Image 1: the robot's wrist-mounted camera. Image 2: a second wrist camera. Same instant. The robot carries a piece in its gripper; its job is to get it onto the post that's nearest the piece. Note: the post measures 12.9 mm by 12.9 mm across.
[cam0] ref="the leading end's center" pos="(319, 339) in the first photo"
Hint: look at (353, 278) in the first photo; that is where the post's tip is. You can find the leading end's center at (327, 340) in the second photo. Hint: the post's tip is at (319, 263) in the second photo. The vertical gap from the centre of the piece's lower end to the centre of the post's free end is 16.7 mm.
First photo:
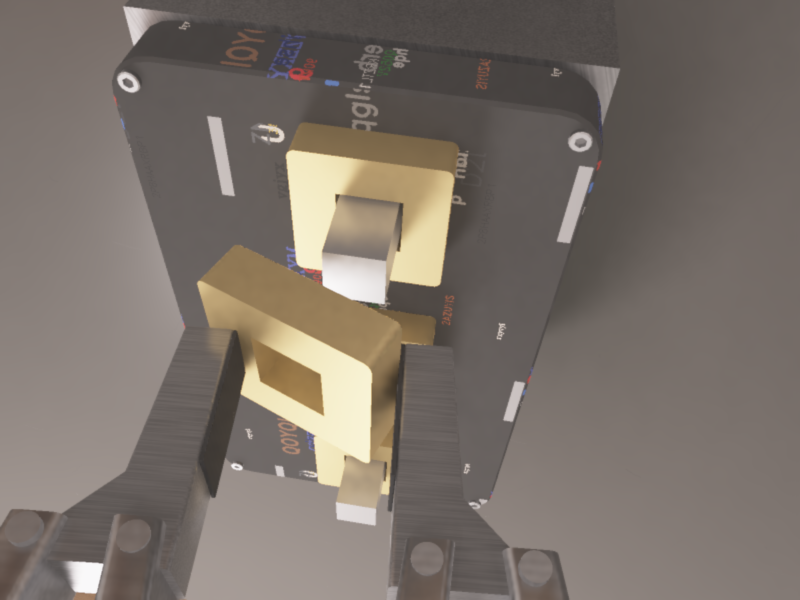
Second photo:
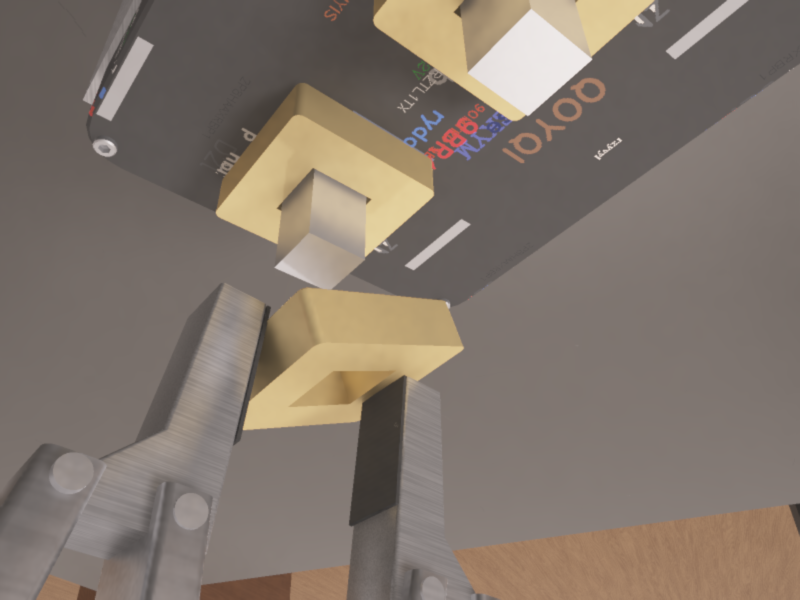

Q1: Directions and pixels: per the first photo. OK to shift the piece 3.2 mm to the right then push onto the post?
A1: No. Swing the piece's back end 20 deg to the right and 6 deg nearer to the camera, pivoting on its leading end. Then make that move, and push it straight on.
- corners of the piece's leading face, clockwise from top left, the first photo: (233, 240), (403, 323), (395, 425), (256, 351)
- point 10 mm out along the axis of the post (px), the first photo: (343, 316)
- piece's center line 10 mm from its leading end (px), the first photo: (288, 378)
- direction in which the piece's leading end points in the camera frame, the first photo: [0.49, -0.67, 0.56]
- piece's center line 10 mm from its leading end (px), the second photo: (342, 388)
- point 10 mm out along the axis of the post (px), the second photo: (316, 304)
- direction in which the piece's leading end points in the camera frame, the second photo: [-0.31, -0.86, 0.40]
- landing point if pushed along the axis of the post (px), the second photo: (331, 271)
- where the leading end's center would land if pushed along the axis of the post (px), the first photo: (338, 274)
